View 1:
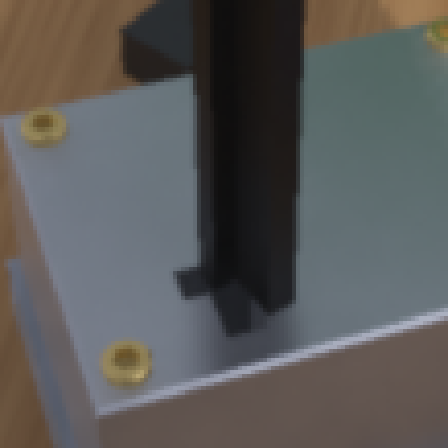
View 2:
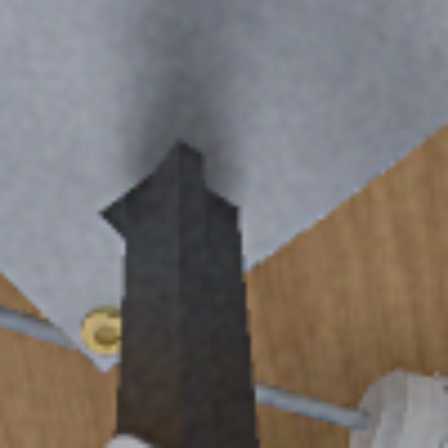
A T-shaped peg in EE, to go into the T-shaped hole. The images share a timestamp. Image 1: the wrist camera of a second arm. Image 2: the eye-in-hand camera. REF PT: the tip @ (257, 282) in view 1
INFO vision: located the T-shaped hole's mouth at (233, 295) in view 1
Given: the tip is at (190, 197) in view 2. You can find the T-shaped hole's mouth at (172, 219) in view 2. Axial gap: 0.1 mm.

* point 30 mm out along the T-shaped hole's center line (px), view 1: (232, 141)
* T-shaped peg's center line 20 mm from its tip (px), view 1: (258, 183)
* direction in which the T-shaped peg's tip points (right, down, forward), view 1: [-0.05, 0.71, 0.70]
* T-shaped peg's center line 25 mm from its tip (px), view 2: (193, 299)
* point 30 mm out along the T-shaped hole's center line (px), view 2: (172, 347)
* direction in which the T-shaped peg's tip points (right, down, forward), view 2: [-0.01, -0.26, 0.96]
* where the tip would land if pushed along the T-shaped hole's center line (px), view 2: (190, 196)
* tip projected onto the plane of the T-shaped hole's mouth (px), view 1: (257, 283)
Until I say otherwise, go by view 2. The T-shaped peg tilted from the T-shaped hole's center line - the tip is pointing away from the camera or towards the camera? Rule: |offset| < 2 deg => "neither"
neither
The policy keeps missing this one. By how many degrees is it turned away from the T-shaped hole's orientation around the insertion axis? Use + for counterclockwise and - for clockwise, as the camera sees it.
16.1°
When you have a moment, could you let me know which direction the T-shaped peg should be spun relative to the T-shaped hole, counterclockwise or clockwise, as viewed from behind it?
Clockwise
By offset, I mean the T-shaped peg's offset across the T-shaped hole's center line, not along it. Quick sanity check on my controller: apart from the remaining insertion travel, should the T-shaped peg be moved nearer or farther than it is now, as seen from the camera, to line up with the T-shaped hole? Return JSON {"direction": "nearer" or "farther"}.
{"direction": "farther"}
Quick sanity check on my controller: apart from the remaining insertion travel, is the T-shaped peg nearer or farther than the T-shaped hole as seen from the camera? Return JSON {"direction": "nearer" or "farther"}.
{"direction": "nearer"}
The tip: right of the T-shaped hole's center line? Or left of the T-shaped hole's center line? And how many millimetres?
2.4 mm right
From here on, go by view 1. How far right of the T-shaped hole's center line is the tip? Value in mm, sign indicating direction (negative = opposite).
3.3
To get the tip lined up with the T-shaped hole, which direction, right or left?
left
